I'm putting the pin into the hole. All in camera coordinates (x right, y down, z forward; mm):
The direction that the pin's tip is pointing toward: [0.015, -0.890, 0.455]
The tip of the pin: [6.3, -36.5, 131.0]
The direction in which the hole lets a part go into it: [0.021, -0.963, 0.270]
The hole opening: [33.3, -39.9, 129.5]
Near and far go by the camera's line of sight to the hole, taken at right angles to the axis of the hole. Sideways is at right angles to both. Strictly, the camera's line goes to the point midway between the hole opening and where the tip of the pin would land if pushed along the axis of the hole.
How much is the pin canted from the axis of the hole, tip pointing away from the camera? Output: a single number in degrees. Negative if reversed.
11
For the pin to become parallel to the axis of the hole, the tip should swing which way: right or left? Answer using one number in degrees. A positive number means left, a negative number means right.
-2
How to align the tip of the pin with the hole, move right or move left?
Right
